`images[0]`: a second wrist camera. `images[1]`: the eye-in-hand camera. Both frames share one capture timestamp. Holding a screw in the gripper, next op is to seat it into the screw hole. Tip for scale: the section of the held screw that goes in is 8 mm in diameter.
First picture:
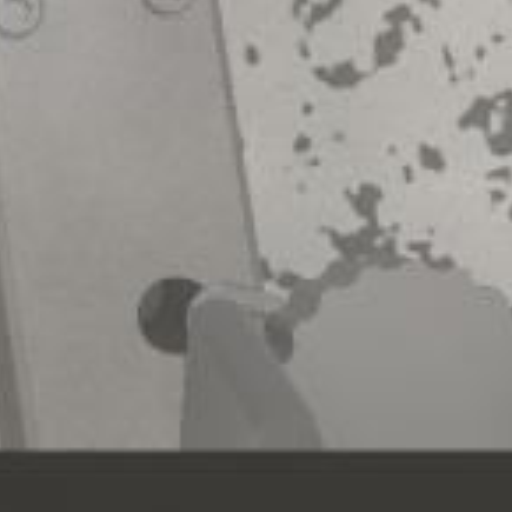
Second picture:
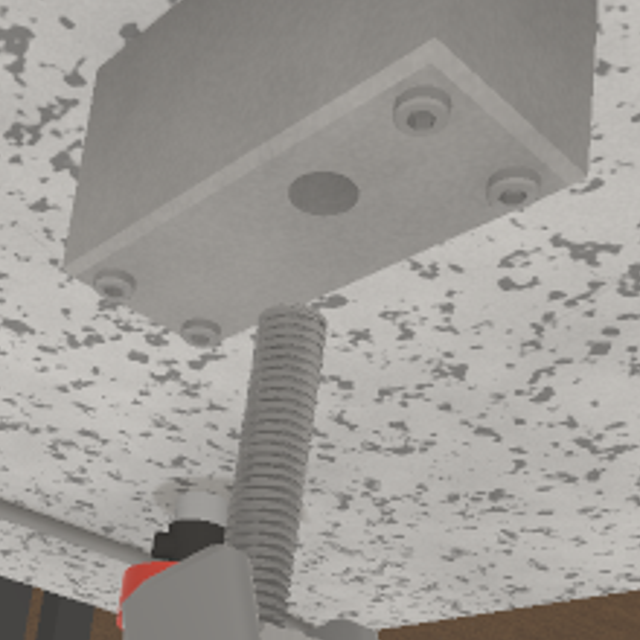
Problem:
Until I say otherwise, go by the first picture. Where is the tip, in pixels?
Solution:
(226, 321)
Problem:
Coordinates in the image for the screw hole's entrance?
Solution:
(176, 315)
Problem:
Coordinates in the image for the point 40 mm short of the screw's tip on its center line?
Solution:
(387, 387)
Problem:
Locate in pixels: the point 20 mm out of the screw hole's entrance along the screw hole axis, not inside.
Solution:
(223, 339)
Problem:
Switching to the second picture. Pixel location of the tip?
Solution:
(293, 320)
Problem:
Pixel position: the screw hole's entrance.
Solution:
(323, 194)
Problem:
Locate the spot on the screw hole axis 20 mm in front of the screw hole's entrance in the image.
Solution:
(304, 349)
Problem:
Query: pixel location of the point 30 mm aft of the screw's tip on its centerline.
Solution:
(256, 568)
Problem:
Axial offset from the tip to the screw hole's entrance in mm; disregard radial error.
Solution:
17 mm
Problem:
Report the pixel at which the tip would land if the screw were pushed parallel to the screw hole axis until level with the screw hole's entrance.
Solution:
(308, 192)
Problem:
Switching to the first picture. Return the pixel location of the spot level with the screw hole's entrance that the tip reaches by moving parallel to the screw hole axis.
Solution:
(187, 303)
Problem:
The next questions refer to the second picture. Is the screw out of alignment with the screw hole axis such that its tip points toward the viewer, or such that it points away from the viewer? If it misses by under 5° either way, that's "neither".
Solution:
neither
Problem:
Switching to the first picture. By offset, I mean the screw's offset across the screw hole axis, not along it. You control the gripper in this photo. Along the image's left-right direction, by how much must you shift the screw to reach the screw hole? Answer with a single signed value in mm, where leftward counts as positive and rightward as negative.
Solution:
+1 mm
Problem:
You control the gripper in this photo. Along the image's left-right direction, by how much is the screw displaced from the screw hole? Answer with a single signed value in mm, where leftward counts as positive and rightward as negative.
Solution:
-1 mm
